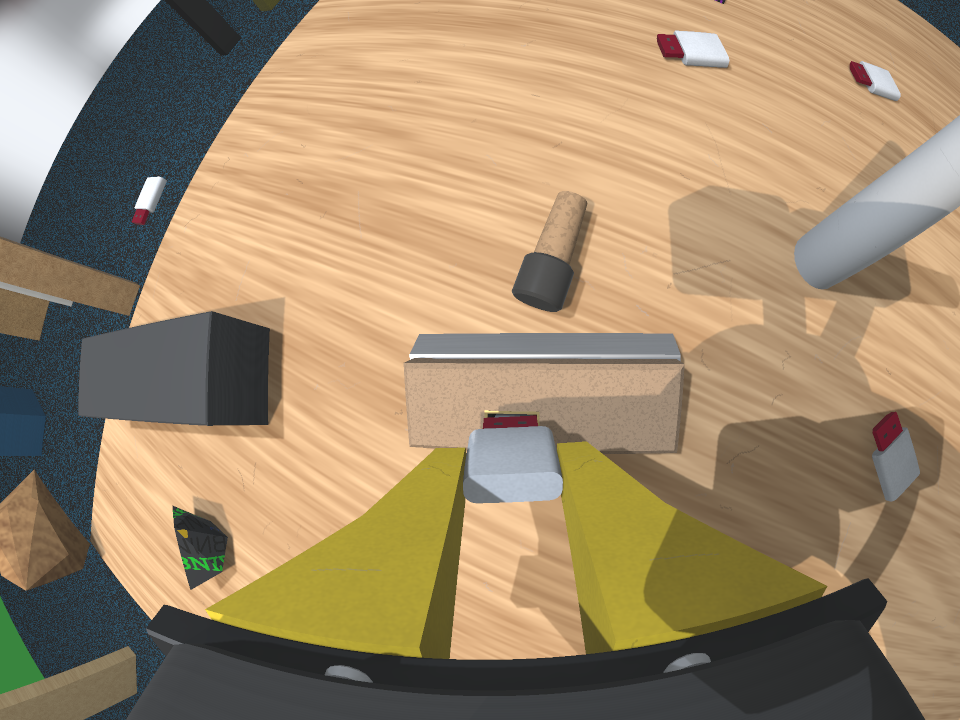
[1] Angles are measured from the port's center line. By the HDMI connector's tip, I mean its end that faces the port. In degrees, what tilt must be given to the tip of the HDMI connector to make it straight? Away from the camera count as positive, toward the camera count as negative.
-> +4°

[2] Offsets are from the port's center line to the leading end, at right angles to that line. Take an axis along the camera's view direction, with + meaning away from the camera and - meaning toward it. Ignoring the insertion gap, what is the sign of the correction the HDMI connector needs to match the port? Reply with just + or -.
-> +

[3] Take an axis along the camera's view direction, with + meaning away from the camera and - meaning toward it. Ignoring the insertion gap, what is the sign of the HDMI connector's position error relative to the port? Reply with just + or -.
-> -

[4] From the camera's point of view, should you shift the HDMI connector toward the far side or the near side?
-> The far side

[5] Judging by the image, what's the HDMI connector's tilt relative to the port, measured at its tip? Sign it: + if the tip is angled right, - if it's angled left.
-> -10°

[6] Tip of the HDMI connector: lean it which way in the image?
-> Right
